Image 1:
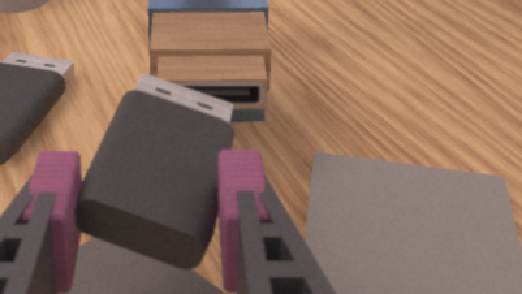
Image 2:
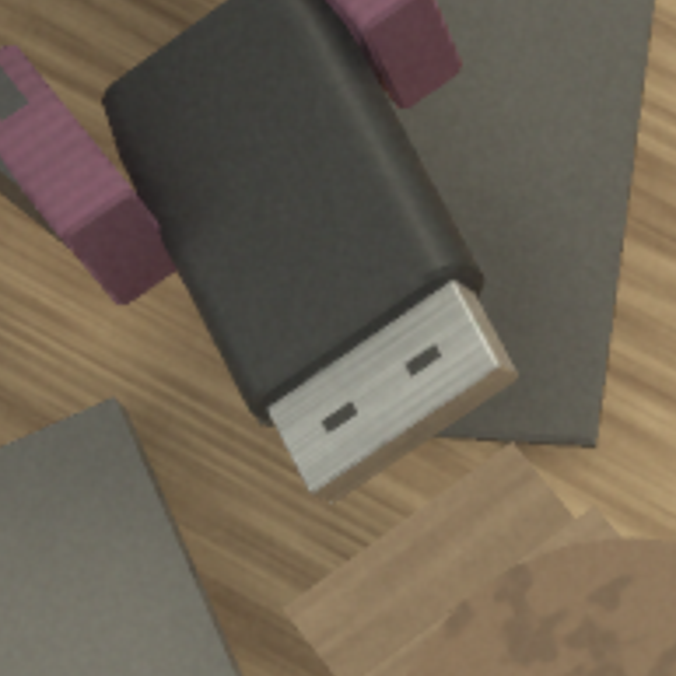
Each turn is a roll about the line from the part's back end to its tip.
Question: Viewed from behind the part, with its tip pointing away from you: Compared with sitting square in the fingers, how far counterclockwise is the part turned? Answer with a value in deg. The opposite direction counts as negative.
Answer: -16.5
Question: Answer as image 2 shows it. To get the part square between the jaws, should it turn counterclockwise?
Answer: No
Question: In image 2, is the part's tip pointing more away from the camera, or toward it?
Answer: Toward
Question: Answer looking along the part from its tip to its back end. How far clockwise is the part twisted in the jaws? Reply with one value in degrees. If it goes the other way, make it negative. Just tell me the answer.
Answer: -16.5
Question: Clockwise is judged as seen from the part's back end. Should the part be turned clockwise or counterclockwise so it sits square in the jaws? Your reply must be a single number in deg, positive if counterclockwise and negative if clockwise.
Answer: 16.5
